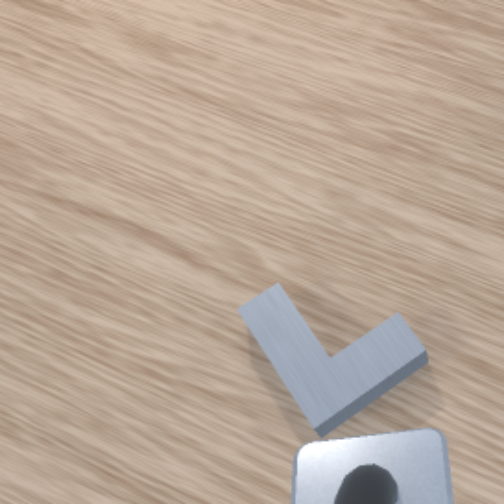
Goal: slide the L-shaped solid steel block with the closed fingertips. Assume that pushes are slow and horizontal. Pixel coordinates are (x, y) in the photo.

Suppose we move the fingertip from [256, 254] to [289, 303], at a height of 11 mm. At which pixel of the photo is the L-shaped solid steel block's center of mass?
[327, 359]

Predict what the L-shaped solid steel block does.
It slides along with almost no turn.
